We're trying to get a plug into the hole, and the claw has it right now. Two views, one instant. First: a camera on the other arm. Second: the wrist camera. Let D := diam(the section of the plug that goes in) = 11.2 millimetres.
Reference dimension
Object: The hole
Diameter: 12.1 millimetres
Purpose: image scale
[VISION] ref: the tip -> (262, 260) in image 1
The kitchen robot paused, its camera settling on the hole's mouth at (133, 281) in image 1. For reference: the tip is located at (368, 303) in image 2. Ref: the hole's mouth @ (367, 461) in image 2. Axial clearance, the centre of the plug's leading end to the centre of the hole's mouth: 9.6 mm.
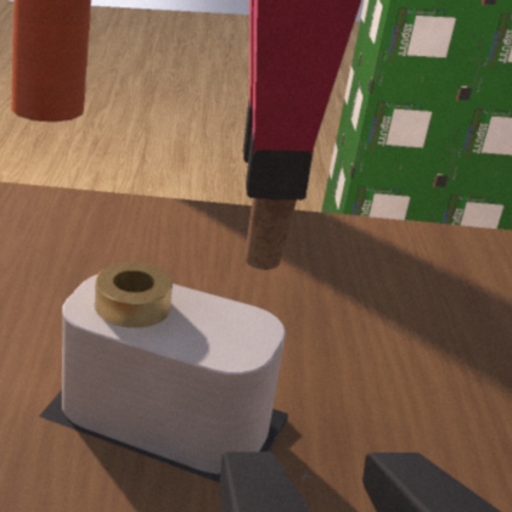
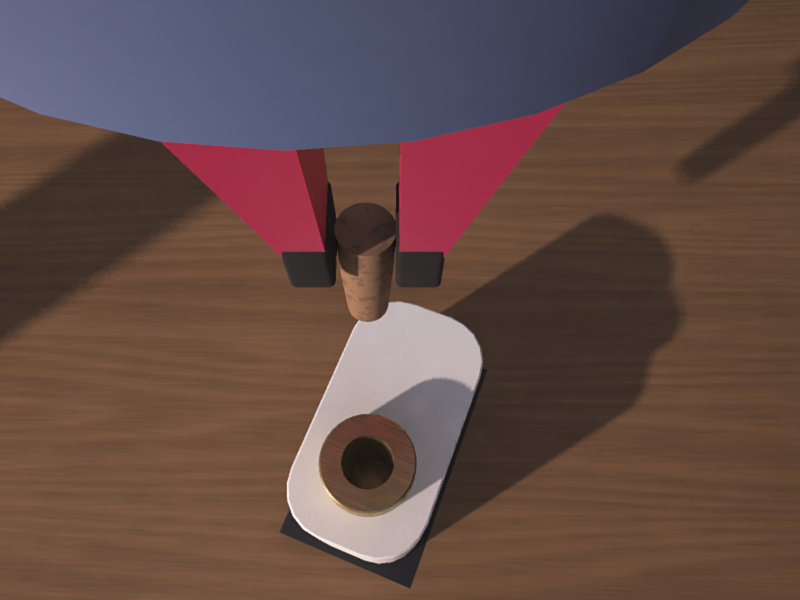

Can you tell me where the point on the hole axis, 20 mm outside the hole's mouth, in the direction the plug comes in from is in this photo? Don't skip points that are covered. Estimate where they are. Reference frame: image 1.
(137, 221)

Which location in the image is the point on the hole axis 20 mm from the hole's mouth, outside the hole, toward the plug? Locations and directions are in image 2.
(364, 445)

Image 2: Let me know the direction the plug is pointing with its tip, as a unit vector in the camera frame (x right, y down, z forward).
[-0.02, 0.43, 0.90]

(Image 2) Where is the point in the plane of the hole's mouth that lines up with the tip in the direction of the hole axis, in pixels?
(369, 317)

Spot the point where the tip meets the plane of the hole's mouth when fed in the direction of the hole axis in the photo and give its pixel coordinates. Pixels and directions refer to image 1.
(257, 289)

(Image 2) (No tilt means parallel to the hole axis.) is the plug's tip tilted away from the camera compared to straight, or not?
no

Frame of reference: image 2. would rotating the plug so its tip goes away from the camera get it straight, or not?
yes

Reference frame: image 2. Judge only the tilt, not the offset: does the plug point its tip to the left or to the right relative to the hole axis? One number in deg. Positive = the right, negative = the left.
-1

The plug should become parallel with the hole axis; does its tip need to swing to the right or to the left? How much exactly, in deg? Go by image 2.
Right, 1°

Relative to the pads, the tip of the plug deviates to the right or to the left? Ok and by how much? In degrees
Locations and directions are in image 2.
Left, 1°

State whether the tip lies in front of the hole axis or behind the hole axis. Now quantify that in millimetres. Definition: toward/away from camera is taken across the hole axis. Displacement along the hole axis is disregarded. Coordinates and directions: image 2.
Behind, 35.0 mm

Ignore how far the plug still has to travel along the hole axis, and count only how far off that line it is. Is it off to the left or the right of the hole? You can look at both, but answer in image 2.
right

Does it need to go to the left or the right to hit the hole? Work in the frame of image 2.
left

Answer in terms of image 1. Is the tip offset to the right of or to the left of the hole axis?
Right

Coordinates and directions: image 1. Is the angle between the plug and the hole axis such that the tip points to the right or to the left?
Left

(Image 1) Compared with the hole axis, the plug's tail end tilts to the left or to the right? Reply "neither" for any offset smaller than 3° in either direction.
neither
